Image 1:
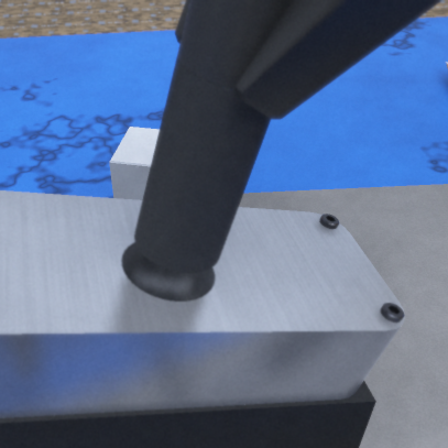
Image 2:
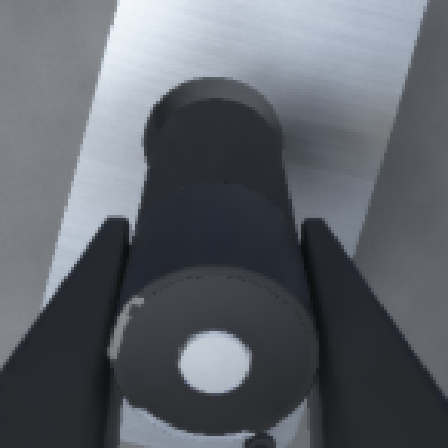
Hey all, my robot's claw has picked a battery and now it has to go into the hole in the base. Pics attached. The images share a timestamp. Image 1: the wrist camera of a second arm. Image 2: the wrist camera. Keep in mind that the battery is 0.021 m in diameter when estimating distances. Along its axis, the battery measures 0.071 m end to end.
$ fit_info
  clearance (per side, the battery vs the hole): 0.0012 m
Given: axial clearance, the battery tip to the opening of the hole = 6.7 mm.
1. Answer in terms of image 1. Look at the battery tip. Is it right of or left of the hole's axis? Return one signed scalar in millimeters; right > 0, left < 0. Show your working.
Tip at (177, 244), hole at (168, 267)
Gap along the axis ≈ 6.7 mm
Pushed straight in, it lands at (171, 265)
Its miss has a component of 1.4 px right
Scale that way ≈ 4.09 px/mm
Offset = 1.4 / 4.09 = 0.3 mm
Answer: 0.3
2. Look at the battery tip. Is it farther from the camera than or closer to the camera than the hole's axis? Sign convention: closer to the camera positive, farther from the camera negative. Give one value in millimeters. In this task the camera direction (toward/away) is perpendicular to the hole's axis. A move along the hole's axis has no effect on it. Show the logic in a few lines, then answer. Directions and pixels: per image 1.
Image 1: tip at (177, 244), hole at (168, 267)
Image 2: tip at (216, 159), hole at (213, 143)
Let g be the gap along the axis, d the offset away from image 1's camera, and s the offset to the right in image 1
s ≈ 0.4 mm
In image 1 it looks 5.8 mm out along the axis: 0.78 g + 0.62 d = 5.8
In image 2 it looks 0.5 mm across the axis (right is positive): 0.8 d - 0.6 s = 0.5
Solving: g = 6.7 mm, d = 0.9 mm
Answer: -0.9
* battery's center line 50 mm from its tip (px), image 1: (241, 34)
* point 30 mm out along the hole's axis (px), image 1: (200, 161)
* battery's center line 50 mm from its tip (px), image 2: (215, 282)
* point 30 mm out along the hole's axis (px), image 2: (212, 202)
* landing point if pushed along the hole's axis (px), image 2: (216, 148)
